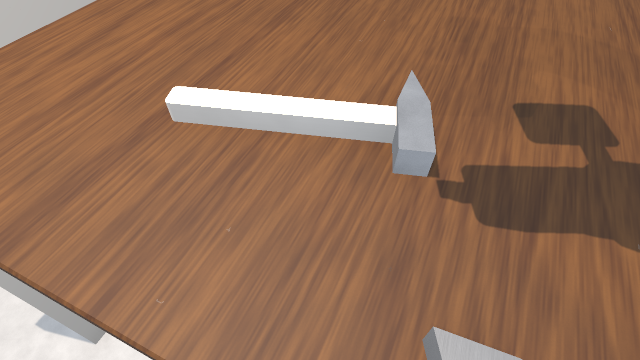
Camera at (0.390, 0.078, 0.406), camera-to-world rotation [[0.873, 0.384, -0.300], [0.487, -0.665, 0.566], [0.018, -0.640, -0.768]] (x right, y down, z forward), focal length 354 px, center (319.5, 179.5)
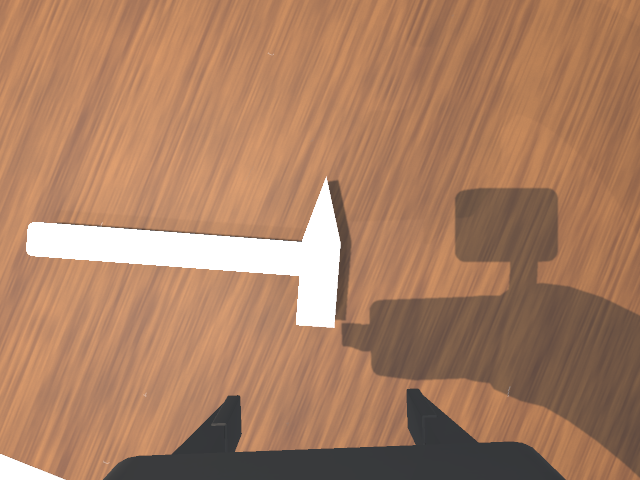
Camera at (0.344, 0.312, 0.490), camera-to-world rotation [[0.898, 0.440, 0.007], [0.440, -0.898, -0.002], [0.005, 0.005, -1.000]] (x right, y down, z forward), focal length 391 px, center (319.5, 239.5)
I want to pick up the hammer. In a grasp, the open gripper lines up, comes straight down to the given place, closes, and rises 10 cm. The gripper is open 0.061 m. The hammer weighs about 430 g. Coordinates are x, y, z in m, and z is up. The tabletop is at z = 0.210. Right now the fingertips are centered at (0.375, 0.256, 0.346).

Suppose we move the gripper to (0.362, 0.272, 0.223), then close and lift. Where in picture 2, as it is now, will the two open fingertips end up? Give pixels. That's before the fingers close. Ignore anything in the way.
(270, 304) and (359, 300)

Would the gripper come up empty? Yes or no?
No

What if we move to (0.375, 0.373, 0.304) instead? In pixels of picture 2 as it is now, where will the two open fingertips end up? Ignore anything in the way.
(367, 153) and (495, 148)

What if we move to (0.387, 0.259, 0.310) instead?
(283, 384) and (415, 379)

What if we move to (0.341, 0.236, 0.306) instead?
(175, 382) and (305, 377)

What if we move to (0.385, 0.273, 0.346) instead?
(288, 384) and (453, 378)

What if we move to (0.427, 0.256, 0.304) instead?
(358, 423) and (485, 418)

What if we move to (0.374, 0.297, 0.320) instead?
(293, 302) and (433, 297)

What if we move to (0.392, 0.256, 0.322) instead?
(289, 407) and (430, 401)
